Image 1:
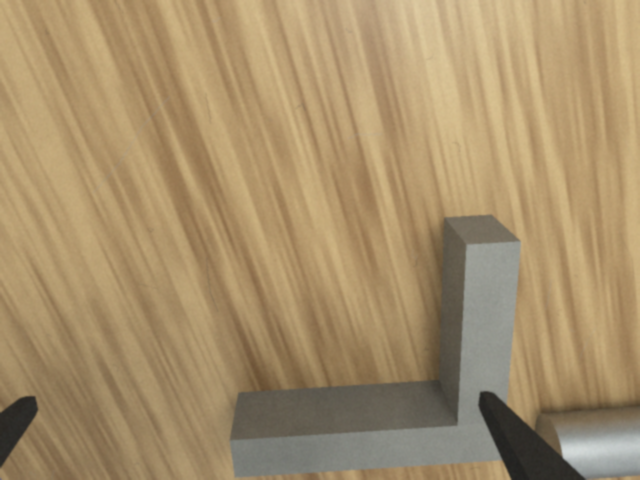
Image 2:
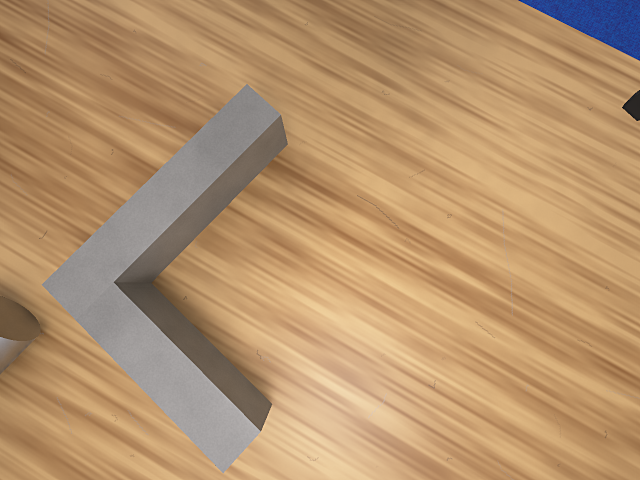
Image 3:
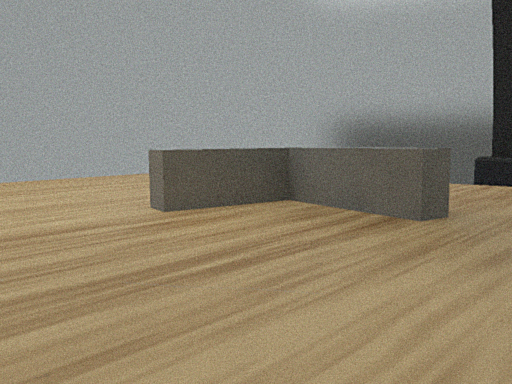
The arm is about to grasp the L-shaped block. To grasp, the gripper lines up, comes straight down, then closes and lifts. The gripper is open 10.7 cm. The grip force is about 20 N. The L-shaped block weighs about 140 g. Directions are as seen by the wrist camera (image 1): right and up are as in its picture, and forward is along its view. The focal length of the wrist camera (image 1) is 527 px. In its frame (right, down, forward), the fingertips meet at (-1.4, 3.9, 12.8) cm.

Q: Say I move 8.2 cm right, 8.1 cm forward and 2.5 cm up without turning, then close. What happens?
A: The fingers miss it, and close on air.
